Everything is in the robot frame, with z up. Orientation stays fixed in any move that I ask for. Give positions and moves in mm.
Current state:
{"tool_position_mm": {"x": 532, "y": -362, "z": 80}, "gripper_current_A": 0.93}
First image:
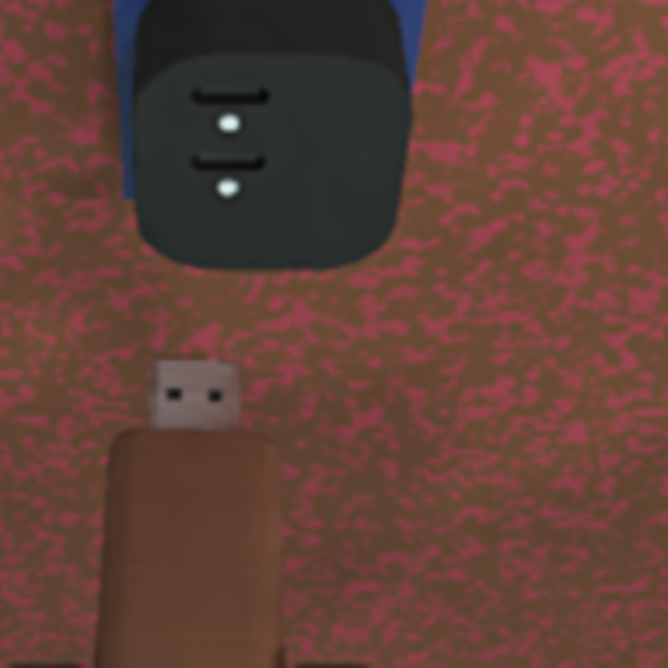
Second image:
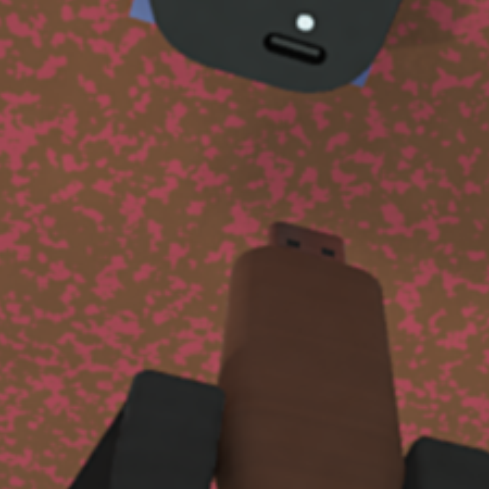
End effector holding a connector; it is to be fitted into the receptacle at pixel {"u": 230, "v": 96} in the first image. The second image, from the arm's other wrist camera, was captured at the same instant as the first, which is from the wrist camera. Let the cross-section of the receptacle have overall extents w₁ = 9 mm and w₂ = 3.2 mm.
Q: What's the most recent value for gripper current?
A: 0.93 A

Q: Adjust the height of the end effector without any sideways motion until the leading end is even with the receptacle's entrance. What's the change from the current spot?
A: {"x": 0, "y": 0, "z": -33}

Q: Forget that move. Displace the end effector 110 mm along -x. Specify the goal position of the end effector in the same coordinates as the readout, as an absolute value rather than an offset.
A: {"x": 422, "y": -362, "z": 80}
